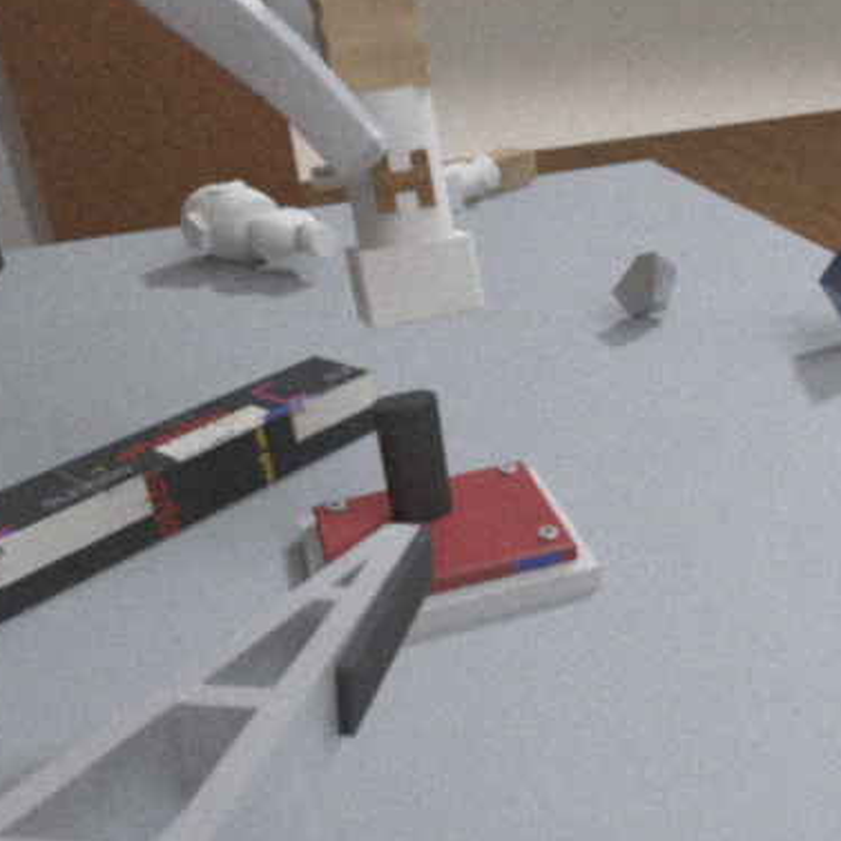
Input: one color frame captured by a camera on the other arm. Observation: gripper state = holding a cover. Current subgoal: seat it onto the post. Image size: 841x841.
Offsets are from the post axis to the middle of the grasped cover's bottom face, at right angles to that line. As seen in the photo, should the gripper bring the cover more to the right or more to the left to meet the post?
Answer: It should bring it more to the left.
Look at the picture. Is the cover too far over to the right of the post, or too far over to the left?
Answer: right
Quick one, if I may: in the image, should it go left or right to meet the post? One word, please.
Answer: left
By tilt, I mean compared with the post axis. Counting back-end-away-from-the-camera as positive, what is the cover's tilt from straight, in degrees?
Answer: 10 degrees
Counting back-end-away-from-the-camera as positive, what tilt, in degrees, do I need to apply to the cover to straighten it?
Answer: -10 degrees
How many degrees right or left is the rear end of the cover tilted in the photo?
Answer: 2° left.
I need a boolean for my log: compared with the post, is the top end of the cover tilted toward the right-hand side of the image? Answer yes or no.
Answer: no
